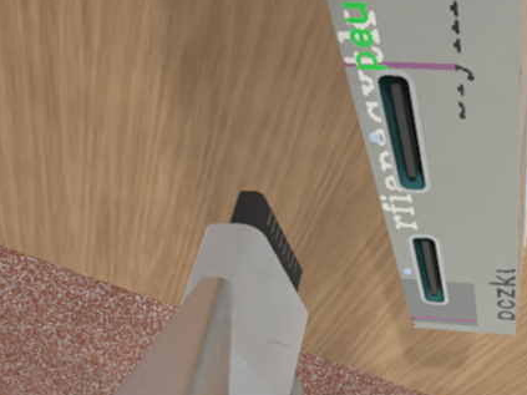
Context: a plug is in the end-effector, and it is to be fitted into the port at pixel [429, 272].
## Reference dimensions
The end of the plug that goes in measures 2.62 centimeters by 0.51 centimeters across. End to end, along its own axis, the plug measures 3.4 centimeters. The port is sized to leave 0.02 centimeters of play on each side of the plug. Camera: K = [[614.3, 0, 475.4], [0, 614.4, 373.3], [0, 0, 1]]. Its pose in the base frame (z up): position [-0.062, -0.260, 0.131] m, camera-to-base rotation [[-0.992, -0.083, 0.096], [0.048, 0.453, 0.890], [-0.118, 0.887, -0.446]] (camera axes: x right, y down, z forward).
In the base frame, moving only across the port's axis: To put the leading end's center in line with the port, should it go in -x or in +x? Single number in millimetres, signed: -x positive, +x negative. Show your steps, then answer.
Move right ≈ 35.3 mm, along [-0.93, 0.36, 0.00]
Move away from the camera ≈ 11.9 mm, along [0.36, 0.93, 0.00]
x: 35.3 × -0.93 + 11.9 × 0.36 = -28.5 mm
Answer: 28.5
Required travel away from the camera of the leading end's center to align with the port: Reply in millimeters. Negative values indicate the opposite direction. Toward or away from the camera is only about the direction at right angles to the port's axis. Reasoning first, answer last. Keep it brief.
Leading end at (273, 234), port at (429, 272)
Gap along the axis ≈ 10.2 mm
Pushed straight in, it lands at (286, 197)
Its miss has a component of 31.0 px towards the camera
Scale that way ≈ 2.62 px/mm
Offset = 31.0 / 2.62 = 11.8 mm
Answer: 11.8
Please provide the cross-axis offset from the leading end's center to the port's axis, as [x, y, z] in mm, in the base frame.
[-28.7, 23.7, 0.0]
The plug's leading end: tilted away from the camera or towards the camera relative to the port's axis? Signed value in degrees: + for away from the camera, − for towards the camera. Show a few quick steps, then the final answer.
Leading end at (273, 234)
30 mm back along its center line: (238, 361)
If it were straight, that would be at (231, 361)
The difference has a component of 1.0 px towards the camera
At about 2.21 px/mm, that's 1.0 / 2.21 = 0.5 mm
Its tail end leans asin(0.5 / 30) = 1° that way, so its leading end points away from the camera
Answer: 1
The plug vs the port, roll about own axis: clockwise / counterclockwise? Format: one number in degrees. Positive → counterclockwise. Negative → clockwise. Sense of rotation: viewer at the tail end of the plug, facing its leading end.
1
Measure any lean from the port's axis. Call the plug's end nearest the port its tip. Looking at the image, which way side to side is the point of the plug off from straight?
Left
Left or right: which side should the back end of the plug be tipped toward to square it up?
Left
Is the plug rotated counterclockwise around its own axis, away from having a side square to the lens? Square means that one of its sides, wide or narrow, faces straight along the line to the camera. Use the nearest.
Yes
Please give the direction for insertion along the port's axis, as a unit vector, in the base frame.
[0.00, 0.00, -1.00]
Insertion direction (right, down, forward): [0.12, -0.89, 0.45]
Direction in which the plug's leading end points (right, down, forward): [0.07, -0.89, 0.45]
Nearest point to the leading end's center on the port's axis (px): (423, 307)
